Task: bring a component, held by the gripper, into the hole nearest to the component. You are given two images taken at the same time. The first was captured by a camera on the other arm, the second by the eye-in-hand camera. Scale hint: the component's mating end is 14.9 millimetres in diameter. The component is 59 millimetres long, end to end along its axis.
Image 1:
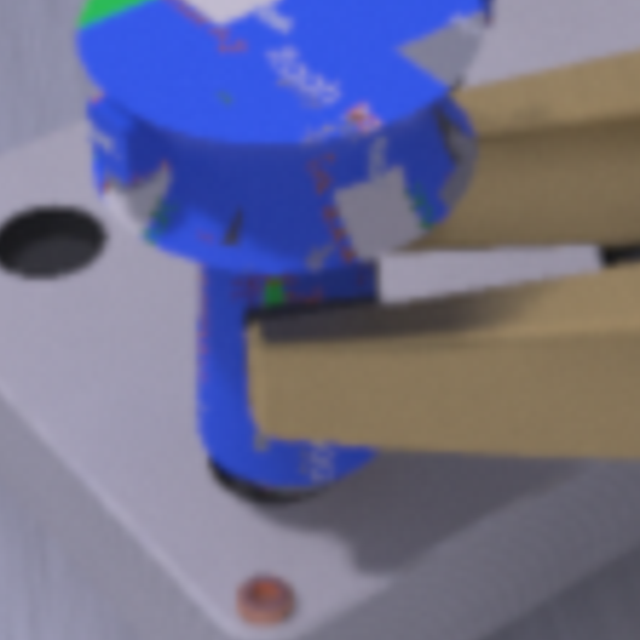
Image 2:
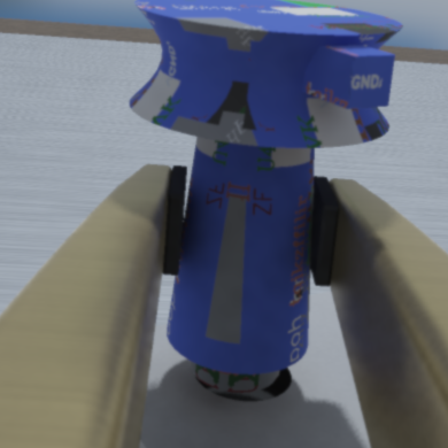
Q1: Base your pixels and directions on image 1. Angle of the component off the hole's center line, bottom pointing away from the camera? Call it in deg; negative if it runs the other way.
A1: 0

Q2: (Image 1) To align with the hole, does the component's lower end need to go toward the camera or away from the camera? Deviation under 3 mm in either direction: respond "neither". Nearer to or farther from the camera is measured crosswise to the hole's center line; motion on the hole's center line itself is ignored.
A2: neither

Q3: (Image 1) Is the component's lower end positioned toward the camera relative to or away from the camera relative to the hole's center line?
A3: toward

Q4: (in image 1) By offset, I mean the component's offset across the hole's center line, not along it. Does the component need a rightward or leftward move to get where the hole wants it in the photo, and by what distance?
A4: Leftward, 2 mm

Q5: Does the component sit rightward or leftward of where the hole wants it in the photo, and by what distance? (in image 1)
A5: Rightward, 2 mm
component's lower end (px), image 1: [295, 451]
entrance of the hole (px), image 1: [275, 456]
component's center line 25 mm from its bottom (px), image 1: [289, 290]
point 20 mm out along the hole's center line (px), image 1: [269, 331]
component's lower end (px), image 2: [234, 367]
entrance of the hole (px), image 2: [242, 372]
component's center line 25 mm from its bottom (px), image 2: [247, 225]
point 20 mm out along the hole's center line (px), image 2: [253, 262]
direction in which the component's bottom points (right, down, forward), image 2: [-0.08, 0.97, 0.23]
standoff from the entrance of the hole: 2 mm
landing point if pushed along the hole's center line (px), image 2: [233, 379]
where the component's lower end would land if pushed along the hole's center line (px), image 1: [295, 464]
